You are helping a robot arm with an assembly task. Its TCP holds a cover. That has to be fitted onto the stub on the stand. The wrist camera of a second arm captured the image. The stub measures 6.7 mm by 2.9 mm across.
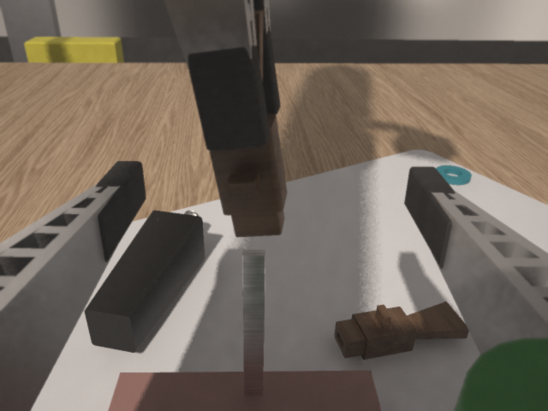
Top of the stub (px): (254, 252)
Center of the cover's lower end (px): (260, 227)
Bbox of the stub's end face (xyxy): [242, 249, 265, 255]
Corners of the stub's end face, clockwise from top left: (242, 249), (265, 249), (265, 255), (242, 255)
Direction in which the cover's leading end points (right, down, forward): [0.14, 0.87, 0.47]
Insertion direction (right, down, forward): [-0.02, 0.87, 0.49]
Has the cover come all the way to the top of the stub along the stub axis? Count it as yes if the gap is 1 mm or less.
No
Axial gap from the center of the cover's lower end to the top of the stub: 7.3 mm
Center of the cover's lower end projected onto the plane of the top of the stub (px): (260, 248)
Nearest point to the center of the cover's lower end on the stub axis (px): (254, 231)
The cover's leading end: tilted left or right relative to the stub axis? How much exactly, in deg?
Right, 10°
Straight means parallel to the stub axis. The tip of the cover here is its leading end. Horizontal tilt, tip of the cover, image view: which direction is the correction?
Left
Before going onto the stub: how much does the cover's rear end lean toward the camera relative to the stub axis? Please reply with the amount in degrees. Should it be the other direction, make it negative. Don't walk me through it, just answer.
-2
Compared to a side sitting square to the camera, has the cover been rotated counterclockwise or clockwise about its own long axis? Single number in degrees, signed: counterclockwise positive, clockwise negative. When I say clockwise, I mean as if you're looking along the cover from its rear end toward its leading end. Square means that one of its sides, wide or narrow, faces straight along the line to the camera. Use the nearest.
-14
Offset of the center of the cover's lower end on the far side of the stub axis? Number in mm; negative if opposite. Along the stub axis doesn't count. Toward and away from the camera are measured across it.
1.9
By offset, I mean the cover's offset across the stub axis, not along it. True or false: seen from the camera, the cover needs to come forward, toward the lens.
True
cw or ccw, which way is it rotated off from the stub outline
cw
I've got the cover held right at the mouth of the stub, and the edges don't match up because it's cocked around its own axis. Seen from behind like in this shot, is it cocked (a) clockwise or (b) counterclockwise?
a
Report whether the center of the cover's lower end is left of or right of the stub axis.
Right
